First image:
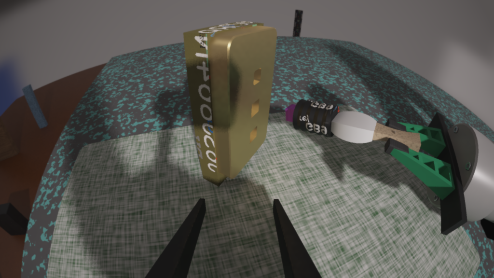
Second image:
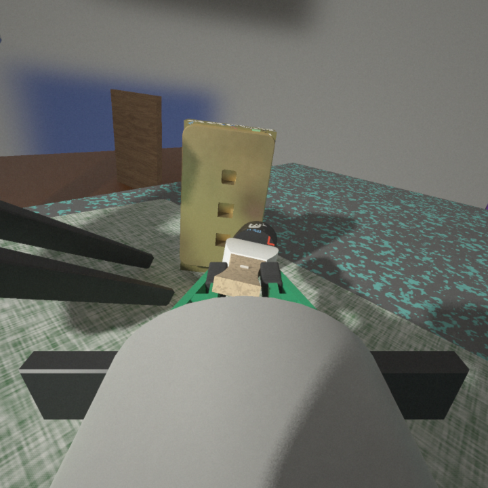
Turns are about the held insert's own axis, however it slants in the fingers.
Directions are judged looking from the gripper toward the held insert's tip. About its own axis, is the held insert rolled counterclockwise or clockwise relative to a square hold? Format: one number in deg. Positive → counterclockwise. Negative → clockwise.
-11.0
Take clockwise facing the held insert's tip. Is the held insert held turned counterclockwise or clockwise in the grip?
counterclockwise
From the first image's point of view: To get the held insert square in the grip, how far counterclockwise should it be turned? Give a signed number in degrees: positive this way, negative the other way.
11.0
